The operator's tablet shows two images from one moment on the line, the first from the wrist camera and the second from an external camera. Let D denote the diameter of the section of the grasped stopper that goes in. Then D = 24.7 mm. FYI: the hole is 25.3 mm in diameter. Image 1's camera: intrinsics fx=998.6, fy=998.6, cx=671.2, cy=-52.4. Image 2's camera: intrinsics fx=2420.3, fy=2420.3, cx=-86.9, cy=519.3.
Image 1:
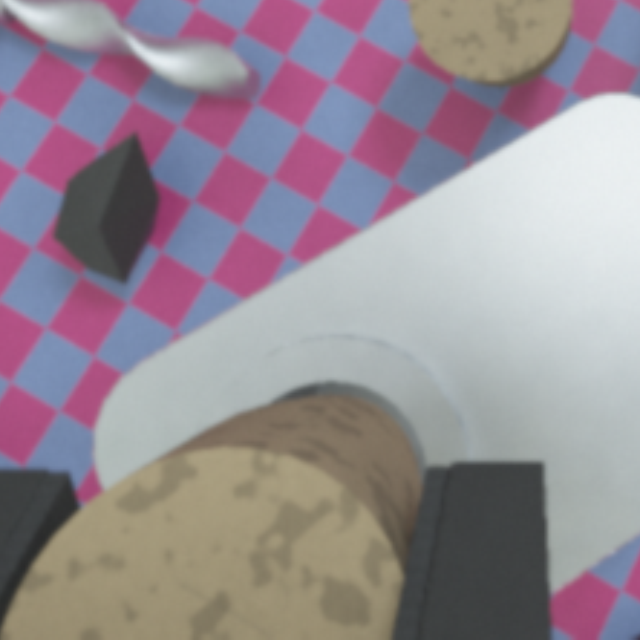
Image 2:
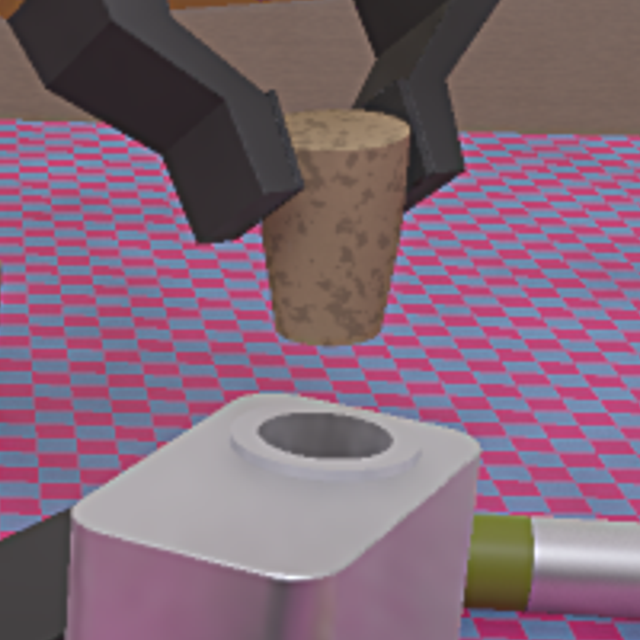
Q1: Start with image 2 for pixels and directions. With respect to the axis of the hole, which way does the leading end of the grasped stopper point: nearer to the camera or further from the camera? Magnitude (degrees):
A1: 3° further

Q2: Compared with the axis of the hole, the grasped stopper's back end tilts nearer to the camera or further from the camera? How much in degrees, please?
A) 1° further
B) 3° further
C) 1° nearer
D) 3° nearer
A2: D

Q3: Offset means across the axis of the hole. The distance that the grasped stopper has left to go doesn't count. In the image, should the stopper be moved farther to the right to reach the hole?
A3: Yes

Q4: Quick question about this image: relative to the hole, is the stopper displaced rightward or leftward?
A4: It's displaced leftward.

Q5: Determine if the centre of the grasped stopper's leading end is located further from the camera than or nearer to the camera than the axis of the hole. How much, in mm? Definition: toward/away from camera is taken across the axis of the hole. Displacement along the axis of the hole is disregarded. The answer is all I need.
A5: 9 mm nearer

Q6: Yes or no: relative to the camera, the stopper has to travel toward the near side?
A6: No
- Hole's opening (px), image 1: (323, 491)
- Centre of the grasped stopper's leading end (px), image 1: (323, 495)
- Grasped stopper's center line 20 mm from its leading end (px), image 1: (272, 569)
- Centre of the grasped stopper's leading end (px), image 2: (328, 327)
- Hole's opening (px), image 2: (325, 435)
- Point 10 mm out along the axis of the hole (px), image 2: (329, 385)
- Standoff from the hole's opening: 24 mm
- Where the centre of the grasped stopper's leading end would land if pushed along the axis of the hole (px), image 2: (317, 451)
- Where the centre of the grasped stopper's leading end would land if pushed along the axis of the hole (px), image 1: (378, 437)

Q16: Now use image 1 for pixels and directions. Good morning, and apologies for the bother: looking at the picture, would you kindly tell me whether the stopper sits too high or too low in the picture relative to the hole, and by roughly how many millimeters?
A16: Too high, by 6 mm
